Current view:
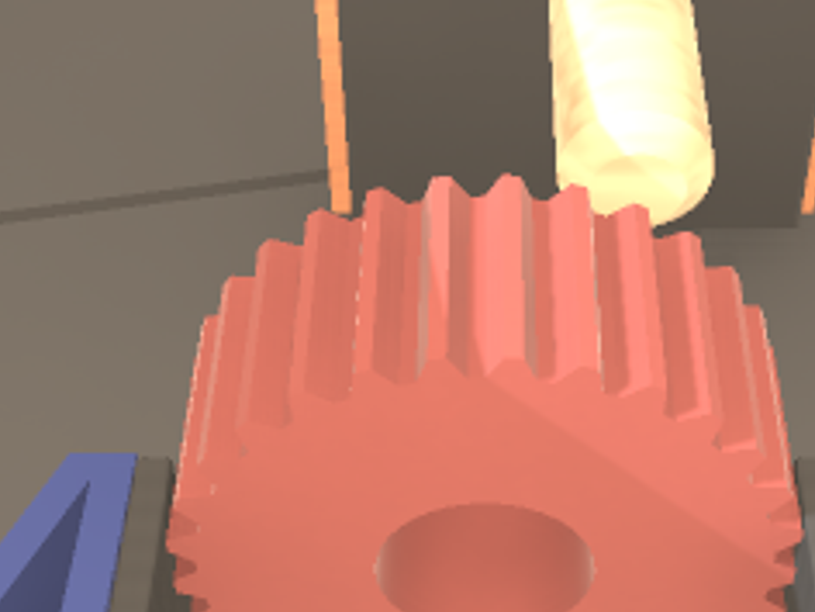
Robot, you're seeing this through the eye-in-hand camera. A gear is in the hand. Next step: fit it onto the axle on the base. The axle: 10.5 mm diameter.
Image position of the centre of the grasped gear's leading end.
(484, 390)

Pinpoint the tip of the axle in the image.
(637, 191)

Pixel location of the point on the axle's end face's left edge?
(588, 194)

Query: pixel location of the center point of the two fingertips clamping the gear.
(483, 527)

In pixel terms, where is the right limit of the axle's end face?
(686, 189)

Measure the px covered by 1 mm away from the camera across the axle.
11.2

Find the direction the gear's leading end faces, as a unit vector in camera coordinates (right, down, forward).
[0.00, -0.68, 0.73]

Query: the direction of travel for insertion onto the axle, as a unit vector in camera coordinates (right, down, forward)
[0.00, -0.68, 0.73]

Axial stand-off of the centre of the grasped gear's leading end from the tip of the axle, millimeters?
21 mm

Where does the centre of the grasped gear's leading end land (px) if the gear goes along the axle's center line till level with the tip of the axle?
(484, 144)

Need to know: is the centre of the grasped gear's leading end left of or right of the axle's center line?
left

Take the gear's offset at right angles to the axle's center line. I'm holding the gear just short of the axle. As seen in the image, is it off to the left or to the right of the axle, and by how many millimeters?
To the left, 10 mm

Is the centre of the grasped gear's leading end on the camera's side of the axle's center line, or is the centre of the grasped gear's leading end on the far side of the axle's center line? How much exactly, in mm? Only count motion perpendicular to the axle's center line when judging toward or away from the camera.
camera's side, 5 mm

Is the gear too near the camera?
Yes
